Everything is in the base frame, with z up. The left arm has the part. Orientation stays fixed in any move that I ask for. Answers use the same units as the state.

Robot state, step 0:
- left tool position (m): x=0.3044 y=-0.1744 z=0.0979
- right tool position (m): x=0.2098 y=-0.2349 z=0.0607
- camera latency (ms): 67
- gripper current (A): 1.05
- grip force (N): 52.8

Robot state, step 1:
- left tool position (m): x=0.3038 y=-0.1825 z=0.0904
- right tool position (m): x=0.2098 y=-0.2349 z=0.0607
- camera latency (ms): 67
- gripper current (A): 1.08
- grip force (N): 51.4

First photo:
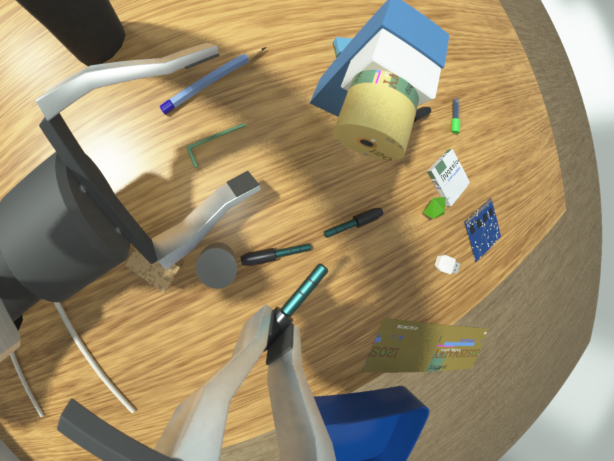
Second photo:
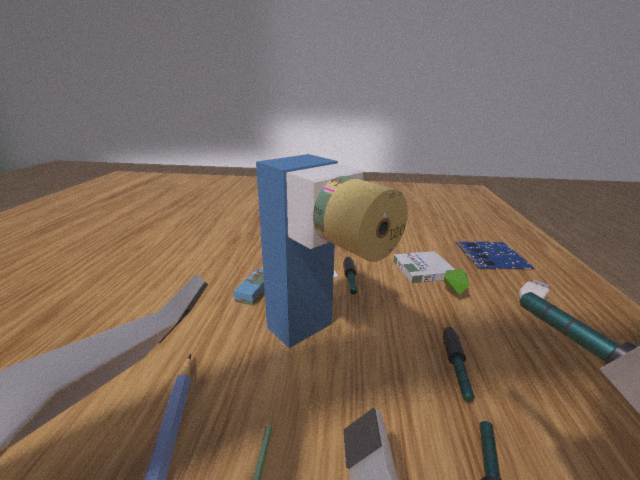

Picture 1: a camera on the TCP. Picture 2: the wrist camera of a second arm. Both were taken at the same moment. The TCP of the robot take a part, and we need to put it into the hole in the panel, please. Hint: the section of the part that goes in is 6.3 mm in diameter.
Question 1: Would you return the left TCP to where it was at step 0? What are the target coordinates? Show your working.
Now at x=0.3038 y=-0.1825 z=0.0904
Move by x=0.0006 y=0.0081 z=0.0075
x: 0.3038 + 0.0006 = 0.3044
y: -0.1825 + 0.0081 = -0.1744
z: 0.0904 + 0.0075 = 0.0979
Answer: x=0.3044 y=-0.1744 z=0.0979

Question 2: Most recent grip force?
51.4 N

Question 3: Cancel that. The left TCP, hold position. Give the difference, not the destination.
x=0.0000 y=0.0000 z=0.0000
